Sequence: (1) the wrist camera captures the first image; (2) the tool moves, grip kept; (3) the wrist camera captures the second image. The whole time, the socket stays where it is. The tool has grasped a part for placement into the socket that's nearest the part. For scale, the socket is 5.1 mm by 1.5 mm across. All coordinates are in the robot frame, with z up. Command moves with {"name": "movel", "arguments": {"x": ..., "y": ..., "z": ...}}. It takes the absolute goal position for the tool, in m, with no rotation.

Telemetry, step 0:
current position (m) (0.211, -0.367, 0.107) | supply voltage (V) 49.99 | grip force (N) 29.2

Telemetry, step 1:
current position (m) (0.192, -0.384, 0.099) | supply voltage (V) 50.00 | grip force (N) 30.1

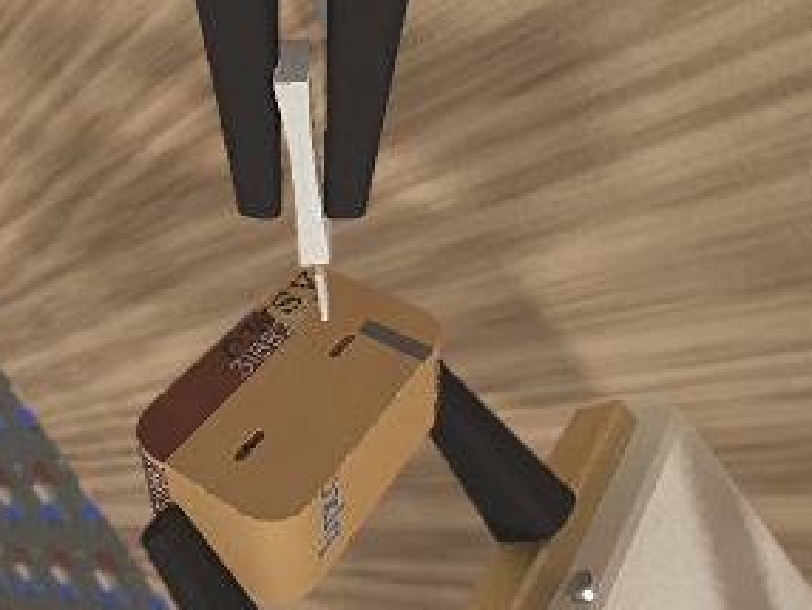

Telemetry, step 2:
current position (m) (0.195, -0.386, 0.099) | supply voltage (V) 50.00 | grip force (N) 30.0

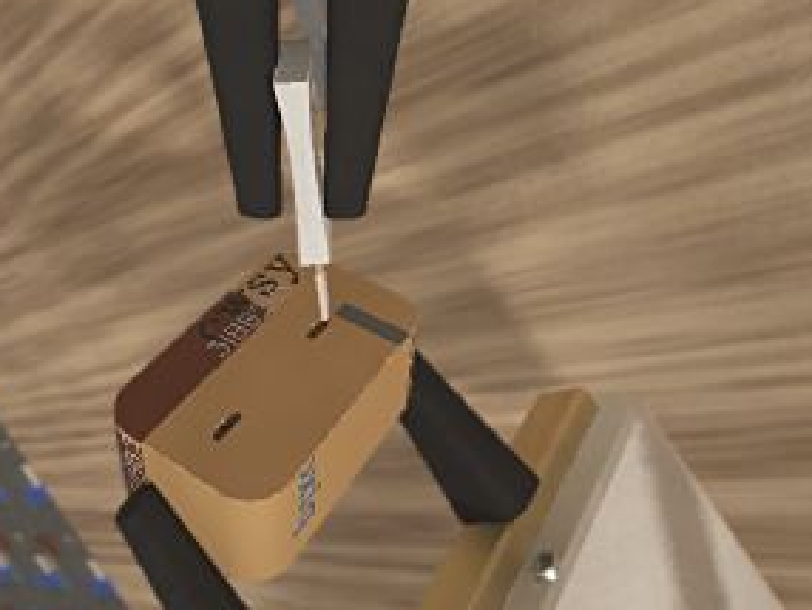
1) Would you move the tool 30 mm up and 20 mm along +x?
{"name": "movel", "arguments": {"x": 0.215, "y": -0.386, "z": 0.129}}
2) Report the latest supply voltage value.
50.00 V
